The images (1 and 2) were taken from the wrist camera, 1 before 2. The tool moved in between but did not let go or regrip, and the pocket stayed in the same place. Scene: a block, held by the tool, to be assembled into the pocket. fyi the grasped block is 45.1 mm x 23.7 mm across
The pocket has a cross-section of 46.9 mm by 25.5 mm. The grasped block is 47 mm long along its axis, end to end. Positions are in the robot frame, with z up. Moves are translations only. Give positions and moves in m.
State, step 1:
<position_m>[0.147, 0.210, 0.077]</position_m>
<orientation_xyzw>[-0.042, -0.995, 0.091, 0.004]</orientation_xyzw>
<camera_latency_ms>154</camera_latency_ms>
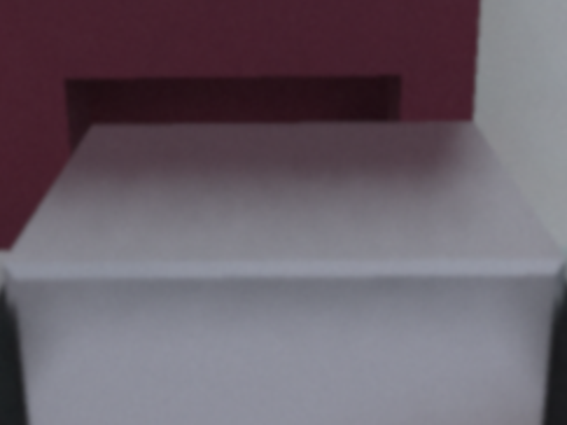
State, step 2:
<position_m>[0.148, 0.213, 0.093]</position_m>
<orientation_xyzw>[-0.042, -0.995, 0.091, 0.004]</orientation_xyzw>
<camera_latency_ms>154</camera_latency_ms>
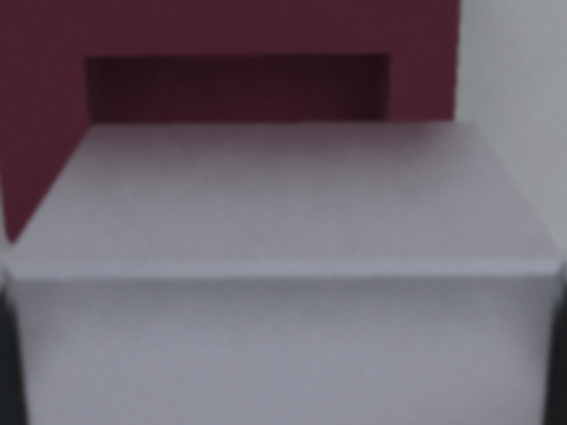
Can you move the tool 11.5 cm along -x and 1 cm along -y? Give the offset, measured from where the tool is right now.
[-0.115, -0.010, 0.000]
